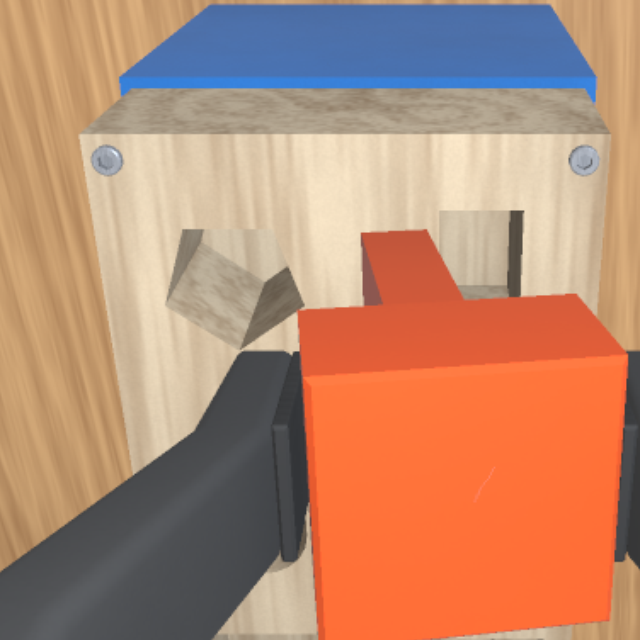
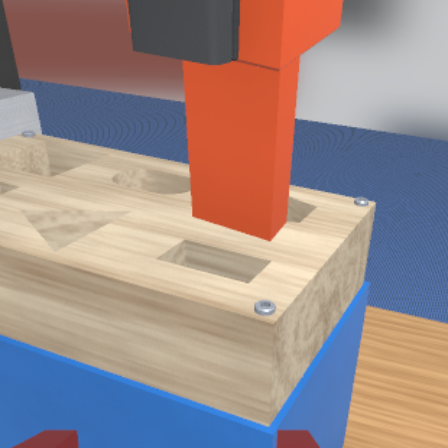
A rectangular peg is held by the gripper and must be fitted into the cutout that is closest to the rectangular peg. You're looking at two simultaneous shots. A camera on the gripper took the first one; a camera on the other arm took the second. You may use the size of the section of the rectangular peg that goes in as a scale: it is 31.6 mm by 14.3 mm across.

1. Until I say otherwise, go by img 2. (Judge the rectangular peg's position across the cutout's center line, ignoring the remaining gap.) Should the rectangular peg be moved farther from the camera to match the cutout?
No
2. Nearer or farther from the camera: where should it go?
nearer
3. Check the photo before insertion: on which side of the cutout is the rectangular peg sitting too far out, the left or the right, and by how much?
The right, 9.2 mm
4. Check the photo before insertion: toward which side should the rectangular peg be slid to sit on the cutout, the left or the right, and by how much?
The left, 9.2 mm
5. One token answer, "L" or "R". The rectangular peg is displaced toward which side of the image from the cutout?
R
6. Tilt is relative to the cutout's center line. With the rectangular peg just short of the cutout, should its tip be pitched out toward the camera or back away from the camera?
Out toward the camera
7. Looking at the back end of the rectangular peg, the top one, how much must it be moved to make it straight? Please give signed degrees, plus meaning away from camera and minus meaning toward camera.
+10°
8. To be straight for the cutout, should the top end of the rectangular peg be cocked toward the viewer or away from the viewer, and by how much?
Away from the viewer, 10°
